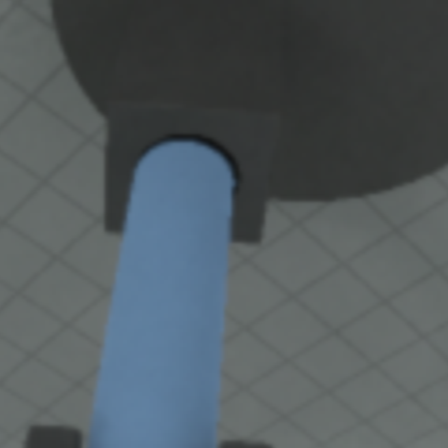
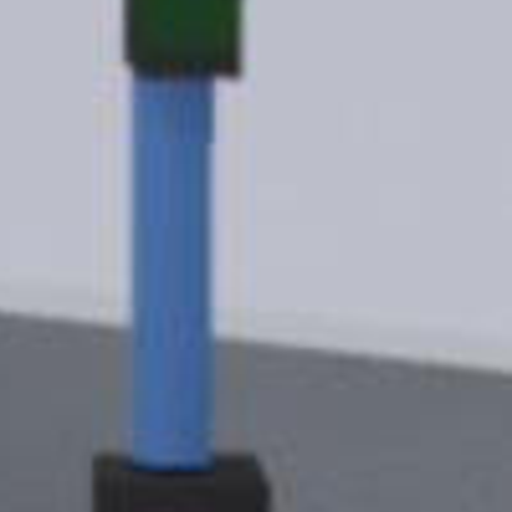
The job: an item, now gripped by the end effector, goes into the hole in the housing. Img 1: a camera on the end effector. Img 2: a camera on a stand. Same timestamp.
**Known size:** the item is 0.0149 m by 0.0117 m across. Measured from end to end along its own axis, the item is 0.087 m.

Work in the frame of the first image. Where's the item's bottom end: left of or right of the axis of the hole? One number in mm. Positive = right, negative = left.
-0.5
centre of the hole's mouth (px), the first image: (187, 176)
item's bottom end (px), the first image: (183, 180)
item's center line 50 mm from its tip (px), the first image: (154, 426)
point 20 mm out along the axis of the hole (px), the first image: (177, 257)
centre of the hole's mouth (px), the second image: (179, 466)
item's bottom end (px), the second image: (179, 459)
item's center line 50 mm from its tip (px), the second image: (181, 122)
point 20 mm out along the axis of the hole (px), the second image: (179, 333)
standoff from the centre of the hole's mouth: 1.1 mm
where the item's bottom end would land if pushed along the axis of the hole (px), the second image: (179, 467)
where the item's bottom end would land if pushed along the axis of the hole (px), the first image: (184, 176)
